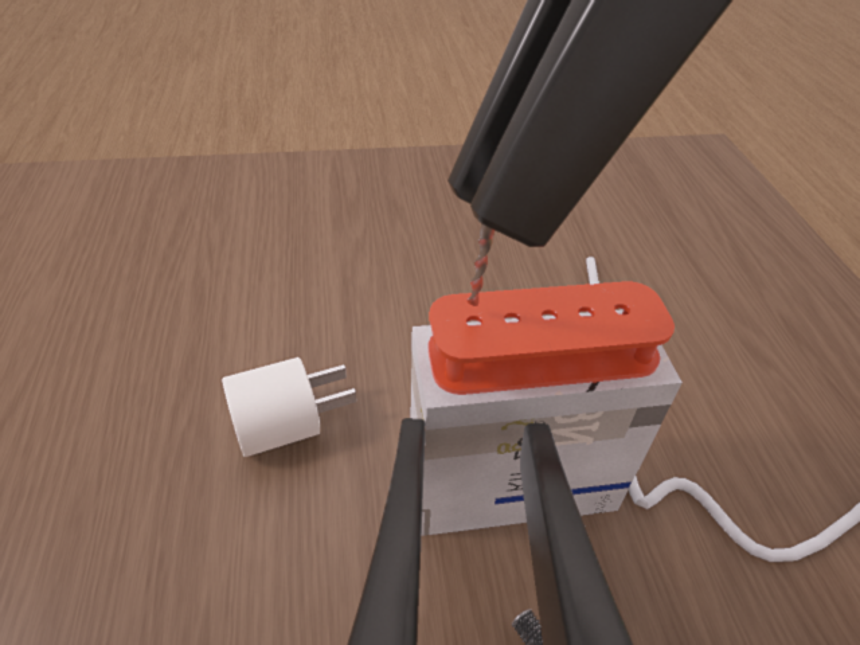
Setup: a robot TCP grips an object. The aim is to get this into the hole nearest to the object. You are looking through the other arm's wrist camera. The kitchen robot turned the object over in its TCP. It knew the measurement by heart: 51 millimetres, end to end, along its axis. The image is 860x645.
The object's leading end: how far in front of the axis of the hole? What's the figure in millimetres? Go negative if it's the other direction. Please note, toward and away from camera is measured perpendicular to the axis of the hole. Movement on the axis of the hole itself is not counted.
-2.1
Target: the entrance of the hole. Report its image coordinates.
(474, 321)
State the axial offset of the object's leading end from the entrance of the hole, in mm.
4.4 mm
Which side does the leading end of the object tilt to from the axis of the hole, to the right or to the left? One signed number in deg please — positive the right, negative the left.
-3
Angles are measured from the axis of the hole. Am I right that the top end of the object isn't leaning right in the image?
No
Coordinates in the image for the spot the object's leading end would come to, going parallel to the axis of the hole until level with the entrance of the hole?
(471, 315)
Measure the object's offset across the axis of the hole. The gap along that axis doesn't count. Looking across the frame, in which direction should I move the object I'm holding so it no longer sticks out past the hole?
To the right.
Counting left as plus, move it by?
-1.1 mm
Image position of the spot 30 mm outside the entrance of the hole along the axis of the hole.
(485, 228)
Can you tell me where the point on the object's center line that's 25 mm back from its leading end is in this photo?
(484, 243)
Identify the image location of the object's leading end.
(472, 303)
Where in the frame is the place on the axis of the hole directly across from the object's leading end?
(475, 309)
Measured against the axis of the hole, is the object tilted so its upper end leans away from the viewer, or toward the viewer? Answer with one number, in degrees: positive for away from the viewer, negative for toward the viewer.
-14
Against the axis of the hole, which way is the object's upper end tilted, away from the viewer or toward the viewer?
toward
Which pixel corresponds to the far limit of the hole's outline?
(475, 315)
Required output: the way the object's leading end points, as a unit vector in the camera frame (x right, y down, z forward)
[-0.07, 0.50, 0.86]
